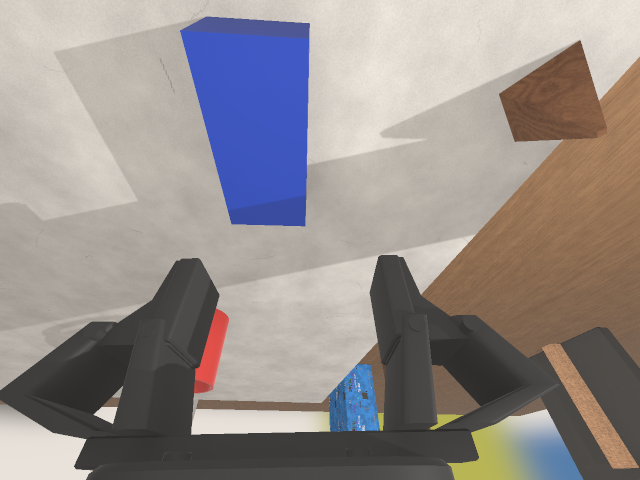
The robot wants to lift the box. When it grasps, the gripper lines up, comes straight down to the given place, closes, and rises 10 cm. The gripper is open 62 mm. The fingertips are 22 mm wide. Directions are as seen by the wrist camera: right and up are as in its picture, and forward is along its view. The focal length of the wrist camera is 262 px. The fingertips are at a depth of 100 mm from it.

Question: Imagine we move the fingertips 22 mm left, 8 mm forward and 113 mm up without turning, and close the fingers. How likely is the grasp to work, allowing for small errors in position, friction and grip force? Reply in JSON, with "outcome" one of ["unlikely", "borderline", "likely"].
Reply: {"outcome": "borderline"}

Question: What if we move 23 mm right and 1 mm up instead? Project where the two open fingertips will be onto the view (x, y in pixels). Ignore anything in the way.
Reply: (271, 274) and (433, 271)

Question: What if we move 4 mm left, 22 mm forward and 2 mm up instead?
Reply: (221, 265) and (354, 263)

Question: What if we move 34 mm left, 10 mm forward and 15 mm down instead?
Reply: (138, 309) and (286, 306)

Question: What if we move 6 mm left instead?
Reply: (195, 277) and (357, 275)
